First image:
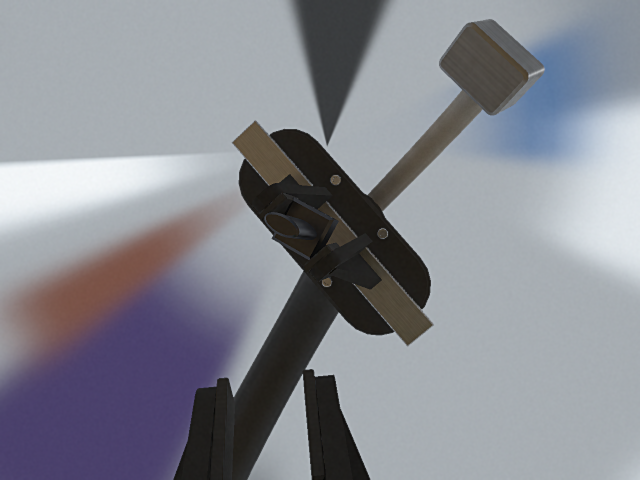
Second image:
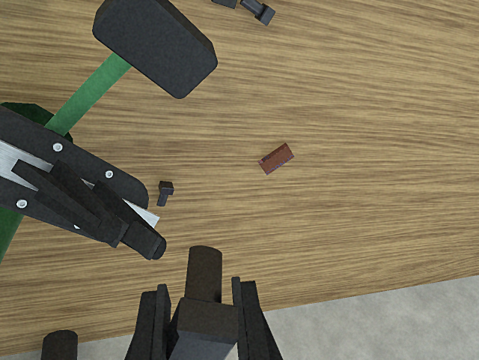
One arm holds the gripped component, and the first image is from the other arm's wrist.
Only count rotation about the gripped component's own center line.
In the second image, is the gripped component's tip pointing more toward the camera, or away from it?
away
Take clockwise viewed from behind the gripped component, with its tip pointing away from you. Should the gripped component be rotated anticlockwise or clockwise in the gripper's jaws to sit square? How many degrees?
20° anticlockwise
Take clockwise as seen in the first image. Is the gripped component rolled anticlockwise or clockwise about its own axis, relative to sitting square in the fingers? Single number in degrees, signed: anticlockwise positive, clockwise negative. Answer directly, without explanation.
+20
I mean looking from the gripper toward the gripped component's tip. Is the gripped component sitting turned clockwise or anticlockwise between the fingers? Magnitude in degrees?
20° clockwise
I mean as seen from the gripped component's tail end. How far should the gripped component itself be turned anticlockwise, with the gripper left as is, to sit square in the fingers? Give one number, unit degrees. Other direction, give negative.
+20
